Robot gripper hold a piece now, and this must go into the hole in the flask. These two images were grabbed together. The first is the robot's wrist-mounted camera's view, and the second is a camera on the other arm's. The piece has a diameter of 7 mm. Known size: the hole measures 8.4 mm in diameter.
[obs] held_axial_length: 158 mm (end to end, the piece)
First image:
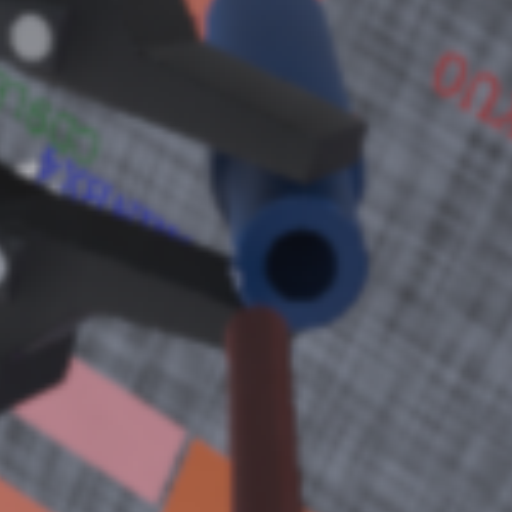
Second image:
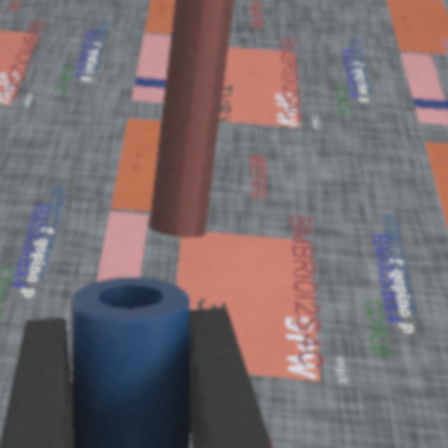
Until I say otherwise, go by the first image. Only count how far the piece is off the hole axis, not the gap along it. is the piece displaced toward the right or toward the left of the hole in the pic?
toward the left

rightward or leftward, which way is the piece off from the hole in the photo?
leftward

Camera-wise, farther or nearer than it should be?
Farther

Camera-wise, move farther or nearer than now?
Nearer

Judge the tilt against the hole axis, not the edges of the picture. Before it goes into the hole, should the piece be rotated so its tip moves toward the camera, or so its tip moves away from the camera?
It should be rotated so its tip moves away from the camera.

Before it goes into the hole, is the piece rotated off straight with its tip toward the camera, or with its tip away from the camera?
It's rotated with its tip toward the camera.

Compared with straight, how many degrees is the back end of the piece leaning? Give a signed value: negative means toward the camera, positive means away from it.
+7°
